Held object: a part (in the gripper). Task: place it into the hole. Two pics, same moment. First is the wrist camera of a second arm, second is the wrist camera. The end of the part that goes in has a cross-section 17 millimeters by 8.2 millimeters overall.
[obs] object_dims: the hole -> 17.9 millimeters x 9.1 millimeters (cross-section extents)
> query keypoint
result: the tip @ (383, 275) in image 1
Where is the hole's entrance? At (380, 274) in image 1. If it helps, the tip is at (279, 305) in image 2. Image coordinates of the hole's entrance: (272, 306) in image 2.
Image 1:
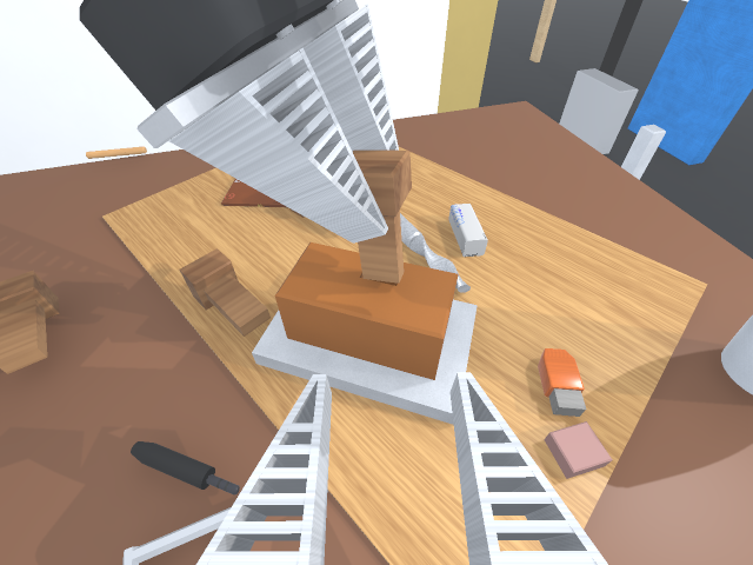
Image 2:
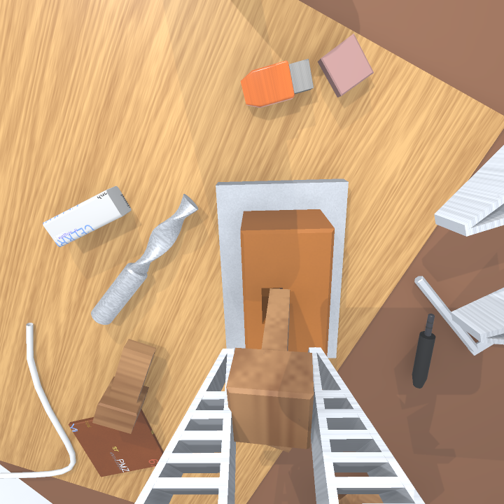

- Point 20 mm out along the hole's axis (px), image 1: (381, 242)
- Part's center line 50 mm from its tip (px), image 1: (372, 171)
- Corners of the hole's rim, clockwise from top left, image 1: (365, 264), (401, 272), (396, 286), (359, 277)
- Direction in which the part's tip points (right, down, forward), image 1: [0.11, 0.80, 0.58]
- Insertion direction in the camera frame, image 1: [0.02, 0.71, 0.71]
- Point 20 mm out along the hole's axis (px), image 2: (274, 332)
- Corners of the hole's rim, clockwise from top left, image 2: (261, 288), (282, 287), (282, 323), (262, 324)
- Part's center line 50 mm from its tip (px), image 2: (270, 409)
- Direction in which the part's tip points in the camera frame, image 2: [0.13, -0.47, 0.87]
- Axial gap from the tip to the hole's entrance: 3.5 mm
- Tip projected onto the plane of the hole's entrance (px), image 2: (279, 301)
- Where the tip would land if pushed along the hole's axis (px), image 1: (383, 280)
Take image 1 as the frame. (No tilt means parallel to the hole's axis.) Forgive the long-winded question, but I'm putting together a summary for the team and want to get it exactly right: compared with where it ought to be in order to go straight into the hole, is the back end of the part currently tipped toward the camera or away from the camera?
Away
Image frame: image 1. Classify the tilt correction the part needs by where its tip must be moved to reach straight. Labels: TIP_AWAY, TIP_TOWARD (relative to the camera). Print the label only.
TIP_AWAY
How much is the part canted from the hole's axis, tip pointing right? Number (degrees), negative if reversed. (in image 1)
6
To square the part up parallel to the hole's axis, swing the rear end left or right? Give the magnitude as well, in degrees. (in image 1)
Right, 6°
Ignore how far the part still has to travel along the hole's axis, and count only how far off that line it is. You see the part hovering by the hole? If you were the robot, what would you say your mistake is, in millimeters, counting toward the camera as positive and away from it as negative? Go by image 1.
+3.6 mm
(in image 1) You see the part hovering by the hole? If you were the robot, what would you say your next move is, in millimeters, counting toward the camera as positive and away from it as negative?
-3.6 mm
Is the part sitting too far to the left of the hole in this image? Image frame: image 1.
No
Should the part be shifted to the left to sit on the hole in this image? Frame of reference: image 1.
Yes
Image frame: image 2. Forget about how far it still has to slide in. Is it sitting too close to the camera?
Yes
